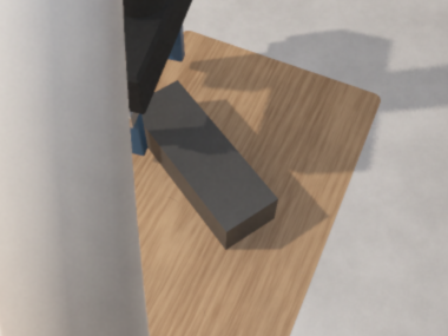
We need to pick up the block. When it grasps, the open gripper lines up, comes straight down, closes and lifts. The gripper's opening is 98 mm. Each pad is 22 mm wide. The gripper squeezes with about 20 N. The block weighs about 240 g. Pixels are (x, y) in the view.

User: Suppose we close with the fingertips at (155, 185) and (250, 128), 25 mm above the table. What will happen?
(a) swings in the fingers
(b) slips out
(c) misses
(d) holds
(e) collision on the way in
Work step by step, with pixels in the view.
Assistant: Way in: clear.
The fingers overlap it by 11 mm from their tips.
Width at the pads: 50 mm
Once gripped, the pads press on it head-on.
Weight: about 240 g
Center of mass: (200, 161), 1 mm horizontally from the middle of where it's gripped
The pads can hold that.
Answer: d
